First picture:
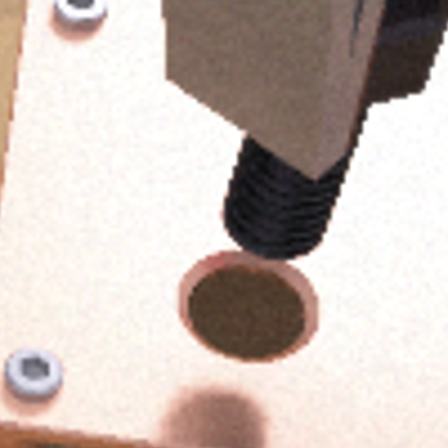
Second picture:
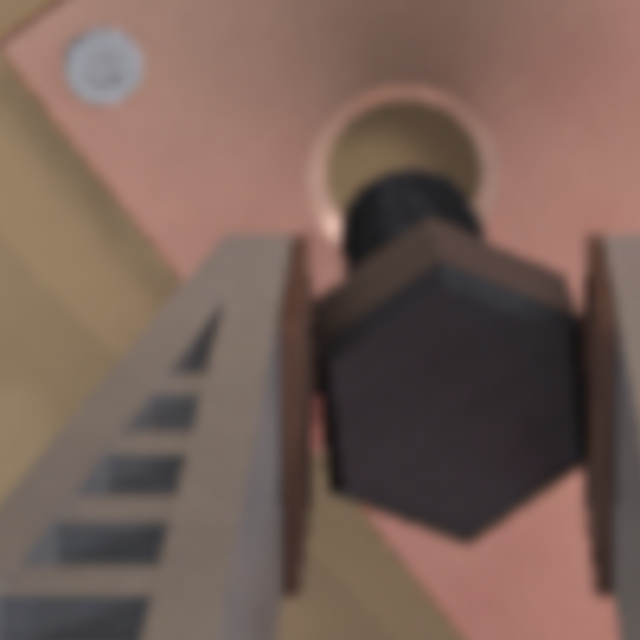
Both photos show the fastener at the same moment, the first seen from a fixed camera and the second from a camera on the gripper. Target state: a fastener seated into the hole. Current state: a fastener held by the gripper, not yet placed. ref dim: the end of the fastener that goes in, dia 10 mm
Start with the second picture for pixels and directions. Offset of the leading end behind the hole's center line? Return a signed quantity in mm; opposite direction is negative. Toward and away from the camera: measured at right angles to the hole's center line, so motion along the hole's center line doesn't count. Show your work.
The second picture: leading end at [410, 234], hole at [404, 178]
The first picture: leading end at [273, 222], hole at [248, 305]
Let g be the gap along the axis, d the offset away from the second picture's camera, and s the offset to the right in the second picture
s ≈ 0.0 mm
In the second picture it looks 3.8 mm out along the axis: 0.29 g + 0.96 d = 3.8
In the first picture it looks 7.7 mm out along the axis: 0.64 g - 0.29 d + 0.71 s = 7.7
Solving: g = 12.2 mm, d = 0.3 mm
Answer: 0.3
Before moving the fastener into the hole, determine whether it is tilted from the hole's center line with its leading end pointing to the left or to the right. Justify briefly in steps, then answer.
Leading end at [410, 234]
30 mm back along its center line: [453, 403]
If it were straight, that would be at [425, 393]
The difference has a component of 26.9 px to the right
At about 17.39 px/mm, that's 26.9 / 17.39 = 1.5 mm
Its rear end leans asin(1.5 / 30) = 3° that way, so its leading end points to the left
Answer: left
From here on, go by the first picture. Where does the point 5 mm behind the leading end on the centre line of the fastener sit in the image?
[285, 184]
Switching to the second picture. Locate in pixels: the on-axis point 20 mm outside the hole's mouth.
[413, 267]
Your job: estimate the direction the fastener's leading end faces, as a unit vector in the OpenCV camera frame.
[-0.10, -0.33, 0.94]
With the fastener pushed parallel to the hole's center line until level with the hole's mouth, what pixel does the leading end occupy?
[404, 181]
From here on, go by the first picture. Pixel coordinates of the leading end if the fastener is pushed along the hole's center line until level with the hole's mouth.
[250, 306]
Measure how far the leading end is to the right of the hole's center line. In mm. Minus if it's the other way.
0.2
